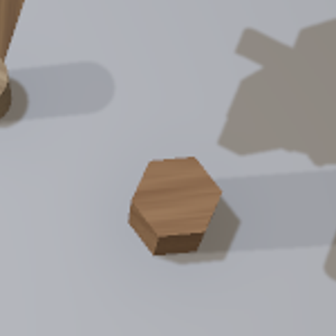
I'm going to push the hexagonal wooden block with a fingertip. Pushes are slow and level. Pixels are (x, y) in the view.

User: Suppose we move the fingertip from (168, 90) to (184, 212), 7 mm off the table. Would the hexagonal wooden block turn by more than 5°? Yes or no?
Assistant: Yes

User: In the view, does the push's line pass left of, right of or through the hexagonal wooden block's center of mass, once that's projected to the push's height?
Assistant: Right of it
